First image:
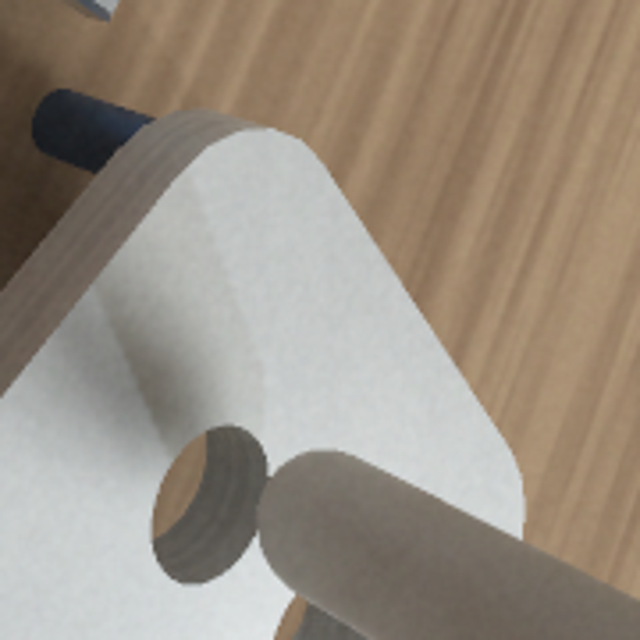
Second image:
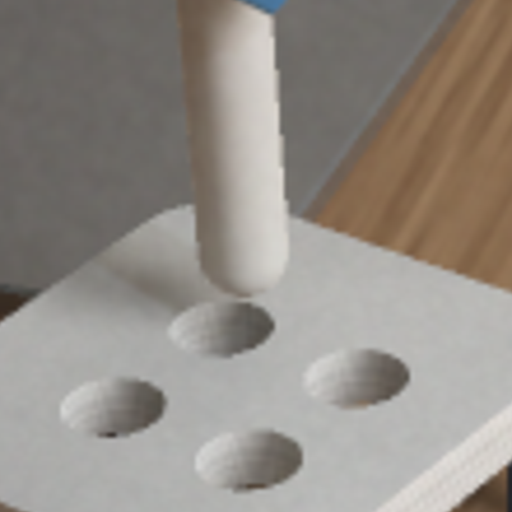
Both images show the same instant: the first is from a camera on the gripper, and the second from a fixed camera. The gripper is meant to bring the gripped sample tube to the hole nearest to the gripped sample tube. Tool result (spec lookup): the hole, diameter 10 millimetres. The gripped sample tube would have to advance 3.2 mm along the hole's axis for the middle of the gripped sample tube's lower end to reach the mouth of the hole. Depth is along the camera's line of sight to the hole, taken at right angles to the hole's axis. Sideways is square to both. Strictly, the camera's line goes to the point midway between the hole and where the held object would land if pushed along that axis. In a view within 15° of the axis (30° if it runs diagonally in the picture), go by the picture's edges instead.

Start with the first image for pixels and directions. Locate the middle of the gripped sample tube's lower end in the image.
(279, 497)

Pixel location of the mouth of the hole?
(211, 504)

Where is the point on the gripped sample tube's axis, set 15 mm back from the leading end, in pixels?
(466, 602)

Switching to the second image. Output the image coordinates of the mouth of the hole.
(222, 328)

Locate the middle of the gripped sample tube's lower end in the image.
(246, 290)

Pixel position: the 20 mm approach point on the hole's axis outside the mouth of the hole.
(206, 145)

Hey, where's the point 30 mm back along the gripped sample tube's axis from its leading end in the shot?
(223, 9)

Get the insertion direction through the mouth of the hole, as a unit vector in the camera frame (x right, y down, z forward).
[0.07, 0.77, 0.63]

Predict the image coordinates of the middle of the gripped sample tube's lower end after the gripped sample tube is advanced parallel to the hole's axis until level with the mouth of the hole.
(248, 318)

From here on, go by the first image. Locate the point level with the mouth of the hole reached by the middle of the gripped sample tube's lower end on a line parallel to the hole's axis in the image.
(244, 478)

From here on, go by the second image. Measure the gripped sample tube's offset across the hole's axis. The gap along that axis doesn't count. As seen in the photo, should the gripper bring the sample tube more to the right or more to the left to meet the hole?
It should bring it more to the left.

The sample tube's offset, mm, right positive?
2.6 mm

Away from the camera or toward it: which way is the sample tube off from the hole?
away

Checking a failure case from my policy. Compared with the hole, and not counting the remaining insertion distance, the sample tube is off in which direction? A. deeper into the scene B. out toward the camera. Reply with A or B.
A

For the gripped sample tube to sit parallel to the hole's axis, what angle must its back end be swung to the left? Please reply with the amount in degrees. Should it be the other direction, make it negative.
0
